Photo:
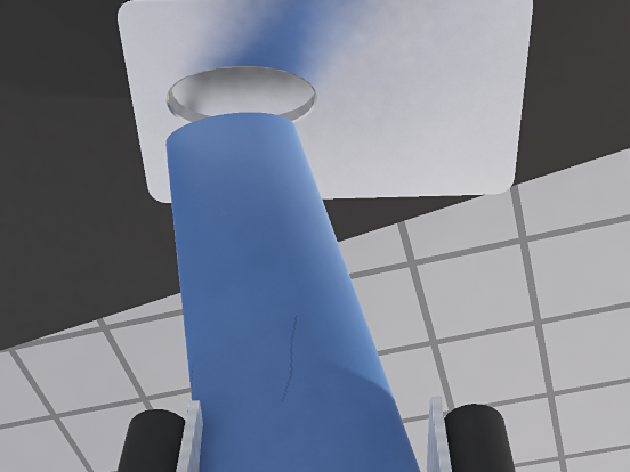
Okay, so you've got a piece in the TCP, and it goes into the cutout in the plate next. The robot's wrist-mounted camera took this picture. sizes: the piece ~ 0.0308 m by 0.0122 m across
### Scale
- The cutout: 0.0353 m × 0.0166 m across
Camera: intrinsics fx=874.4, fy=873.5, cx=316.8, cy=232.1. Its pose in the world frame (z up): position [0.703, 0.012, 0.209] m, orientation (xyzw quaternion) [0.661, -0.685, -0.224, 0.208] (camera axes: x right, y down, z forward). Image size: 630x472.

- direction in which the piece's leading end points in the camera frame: [-0.19, -0.56, 0.80]
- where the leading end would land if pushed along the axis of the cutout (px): (234, 119)
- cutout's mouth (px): (241, 99)
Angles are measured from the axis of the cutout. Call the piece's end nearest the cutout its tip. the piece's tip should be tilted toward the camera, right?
yes
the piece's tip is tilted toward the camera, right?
no
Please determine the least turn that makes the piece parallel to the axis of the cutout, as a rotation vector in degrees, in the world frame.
[-11, 0, 0]
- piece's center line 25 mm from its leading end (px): (244, 191)
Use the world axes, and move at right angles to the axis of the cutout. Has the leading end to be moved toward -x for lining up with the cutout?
no
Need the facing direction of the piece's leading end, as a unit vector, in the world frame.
[0.00, 0.20, -0.98]
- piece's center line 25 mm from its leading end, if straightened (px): (220, 193)
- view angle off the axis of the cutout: 27 degrees
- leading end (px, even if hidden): (231, 135)
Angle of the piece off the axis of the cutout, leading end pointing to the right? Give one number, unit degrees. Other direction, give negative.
-11
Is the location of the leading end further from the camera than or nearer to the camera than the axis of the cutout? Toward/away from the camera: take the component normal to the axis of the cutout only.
further
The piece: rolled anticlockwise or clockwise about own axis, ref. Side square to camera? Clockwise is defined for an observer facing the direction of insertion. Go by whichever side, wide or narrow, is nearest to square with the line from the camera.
clockwise
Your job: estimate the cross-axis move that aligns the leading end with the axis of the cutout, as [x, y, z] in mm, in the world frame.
[5.1, -2.2, 0.0]
